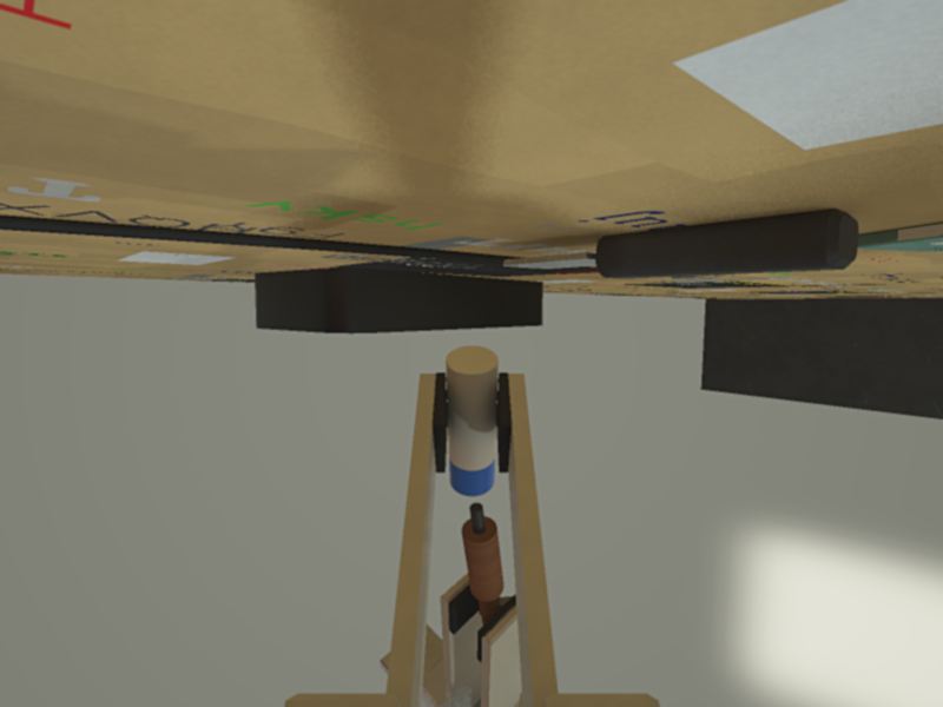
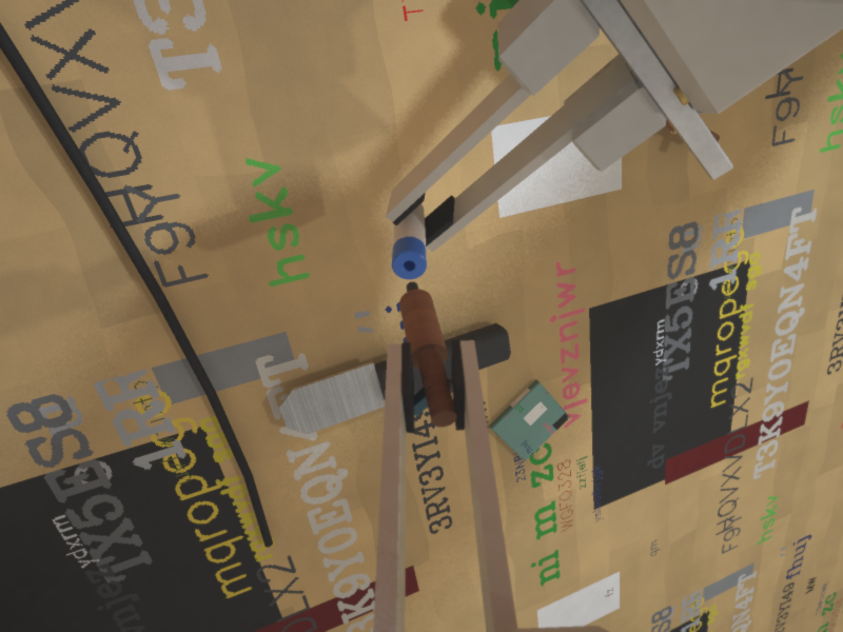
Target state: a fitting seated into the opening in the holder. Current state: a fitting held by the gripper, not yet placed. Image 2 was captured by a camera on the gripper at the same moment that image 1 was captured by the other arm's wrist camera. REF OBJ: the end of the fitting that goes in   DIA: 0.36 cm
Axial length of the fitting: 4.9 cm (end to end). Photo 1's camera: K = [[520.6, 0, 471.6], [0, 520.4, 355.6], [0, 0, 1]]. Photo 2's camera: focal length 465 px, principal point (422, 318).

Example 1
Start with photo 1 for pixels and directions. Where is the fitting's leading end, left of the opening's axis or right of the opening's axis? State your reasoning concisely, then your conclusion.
Tip at (476, 507), opening at (472, 480)
Gap along the axis ≈ 9.5 mm
Pushed straight in, it lands at (476, 480)
Its miss has a component of 4.2 px right
Scale that way ≈ 4.03 px/mm
Offset = 4.2 / 4.03 = 1.0 mm
Final answer: Right
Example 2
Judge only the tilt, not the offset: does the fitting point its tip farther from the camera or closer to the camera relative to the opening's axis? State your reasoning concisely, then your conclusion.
Tip at (476, 507)
30 mm back along its center line: (487, 586)
If it were straight, that would be at (475, 578)
The difference has a component of 8.7 px closer to the camera
At about 3.16 px/mm, that's 8.7 / 3.16 = 2.8 mm
Its back end leans asin(2.8 / 30) = 5° that way, so its tip points farther from the camera
Final answer: Farther
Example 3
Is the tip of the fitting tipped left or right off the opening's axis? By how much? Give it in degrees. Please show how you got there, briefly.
Tip at (476, 507)
30 mm back along its center line: (487, 586)
If it were straight, that would be at (475, 578)
The difference has a component of 11.4 px right
At about 3.49 px/mm, that's 11.4 / 3.49 = 3.3 mm
Its back end leans asin(3.3 / 30) = 6° that way, so its tip points left
Final answer: Left, 6°
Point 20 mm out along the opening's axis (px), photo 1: (472, 533)
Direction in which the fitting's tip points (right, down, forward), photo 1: [-0.11, -0.88, -0.46]
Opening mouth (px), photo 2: (409, 266)
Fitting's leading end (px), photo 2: (411, 286)
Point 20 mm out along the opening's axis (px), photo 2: (409, 306)
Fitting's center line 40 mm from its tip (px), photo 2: (436, 387)
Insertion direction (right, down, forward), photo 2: [-0.02, -0.66, 0.75]
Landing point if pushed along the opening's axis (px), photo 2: (411, 267)
